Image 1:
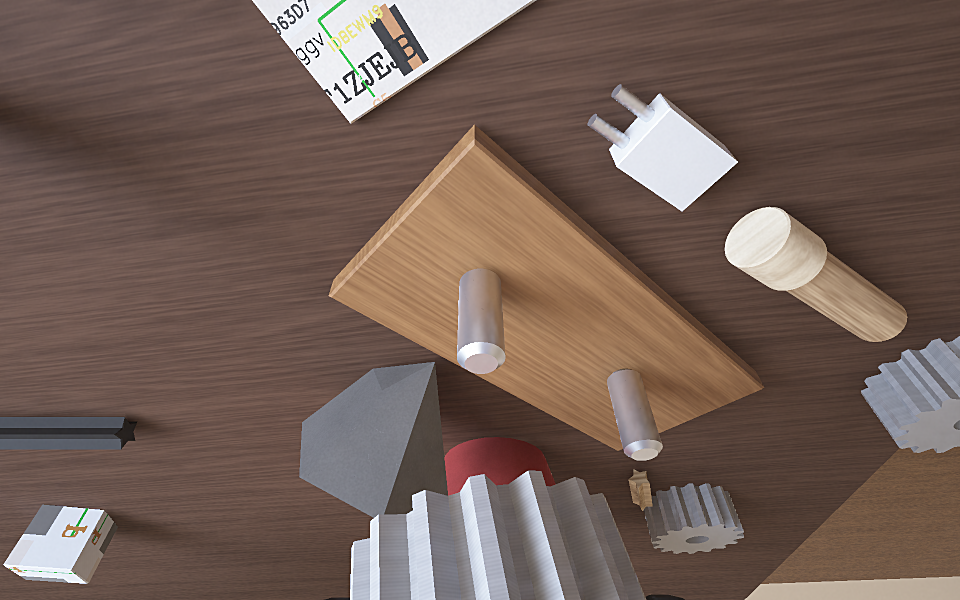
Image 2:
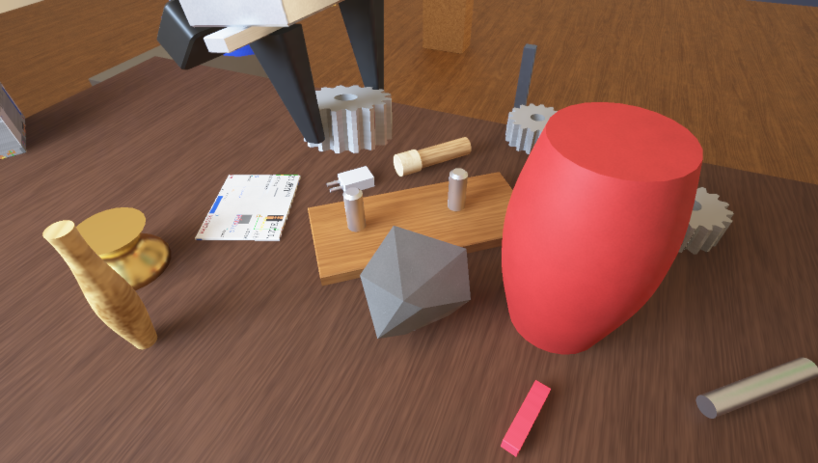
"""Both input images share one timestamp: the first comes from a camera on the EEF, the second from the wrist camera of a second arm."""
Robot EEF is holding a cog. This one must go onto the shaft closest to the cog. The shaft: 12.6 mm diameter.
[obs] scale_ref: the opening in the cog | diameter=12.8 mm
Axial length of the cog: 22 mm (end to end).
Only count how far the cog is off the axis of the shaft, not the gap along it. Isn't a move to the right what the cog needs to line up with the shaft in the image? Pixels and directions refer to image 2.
No
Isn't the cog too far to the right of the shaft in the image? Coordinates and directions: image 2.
Yes
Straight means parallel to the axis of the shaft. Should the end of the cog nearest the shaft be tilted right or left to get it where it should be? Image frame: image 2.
right
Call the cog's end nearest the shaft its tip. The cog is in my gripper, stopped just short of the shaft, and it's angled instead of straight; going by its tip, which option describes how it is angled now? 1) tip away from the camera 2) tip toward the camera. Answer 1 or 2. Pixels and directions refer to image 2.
2
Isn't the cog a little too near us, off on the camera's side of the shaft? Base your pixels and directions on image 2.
Yes
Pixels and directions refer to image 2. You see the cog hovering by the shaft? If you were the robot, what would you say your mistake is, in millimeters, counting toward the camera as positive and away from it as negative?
+1.7 mm
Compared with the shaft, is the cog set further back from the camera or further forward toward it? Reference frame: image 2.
Further forward
